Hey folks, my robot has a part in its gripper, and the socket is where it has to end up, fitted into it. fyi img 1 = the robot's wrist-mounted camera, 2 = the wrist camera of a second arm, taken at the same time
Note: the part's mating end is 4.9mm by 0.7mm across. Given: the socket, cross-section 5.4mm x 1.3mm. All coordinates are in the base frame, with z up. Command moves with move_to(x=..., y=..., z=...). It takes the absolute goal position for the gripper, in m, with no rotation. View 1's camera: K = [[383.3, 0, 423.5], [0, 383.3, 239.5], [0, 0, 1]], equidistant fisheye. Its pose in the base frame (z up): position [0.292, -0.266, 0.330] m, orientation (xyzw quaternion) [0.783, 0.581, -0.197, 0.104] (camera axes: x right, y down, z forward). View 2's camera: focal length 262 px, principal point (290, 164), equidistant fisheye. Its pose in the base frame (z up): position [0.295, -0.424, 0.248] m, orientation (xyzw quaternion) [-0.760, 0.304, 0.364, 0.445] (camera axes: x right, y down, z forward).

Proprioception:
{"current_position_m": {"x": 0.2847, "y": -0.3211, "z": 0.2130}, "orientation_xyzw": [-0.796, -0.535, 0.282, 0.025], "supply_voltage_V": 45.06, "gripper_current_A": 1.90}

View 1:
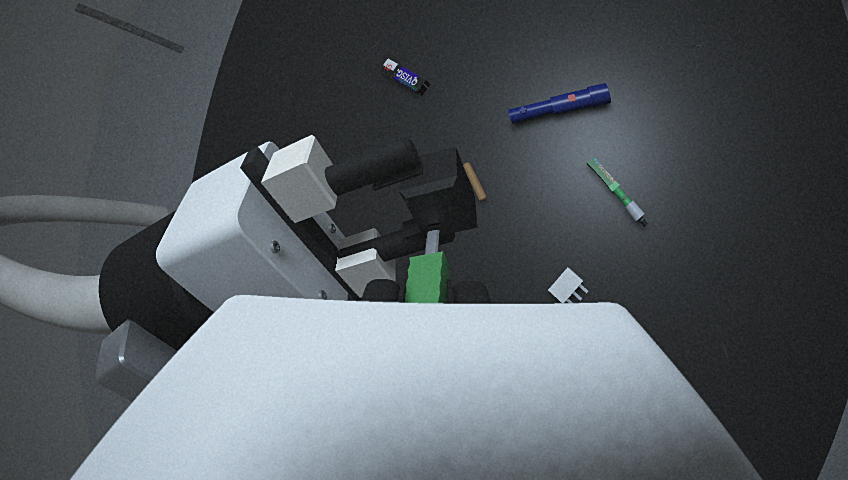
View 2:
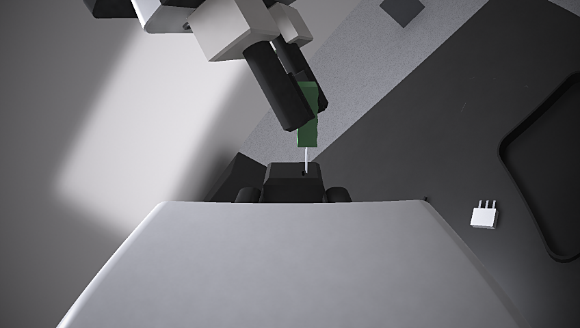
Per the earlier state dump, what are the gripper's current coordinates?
{"x": 0.2847, "y": -0.3211, "z": 0.2130}
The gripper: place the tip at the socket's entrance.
move_to(x=0.2825, y=-0.3201, z=0.2130)
